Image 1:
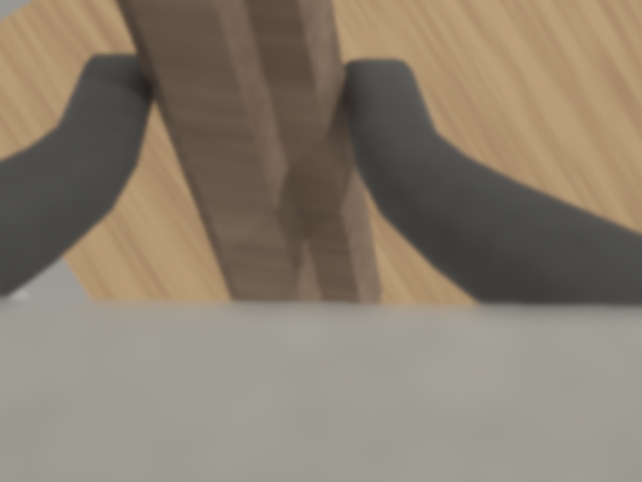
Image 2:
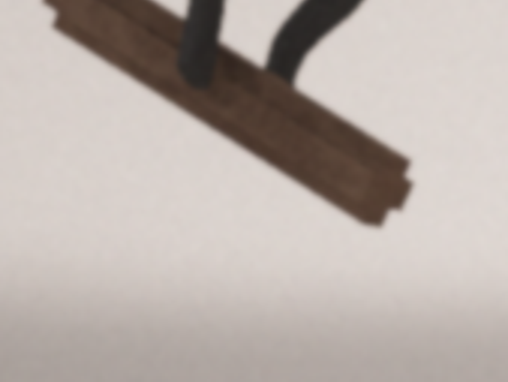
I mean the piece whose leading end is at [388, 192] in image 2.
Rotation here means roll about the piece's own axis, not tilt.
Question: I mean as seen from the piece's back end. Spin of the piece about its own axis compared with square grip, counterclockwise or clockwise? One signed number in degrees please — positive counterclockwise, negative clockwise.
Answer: -16

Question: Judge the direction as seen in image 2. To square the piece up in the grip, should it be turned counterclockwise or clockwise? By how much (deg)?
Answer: Clockwise, 16°

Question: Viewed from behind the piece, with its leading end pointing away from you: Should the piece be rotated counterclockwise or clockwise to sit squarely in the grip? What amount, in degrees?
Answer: Counterclockwise, 16°
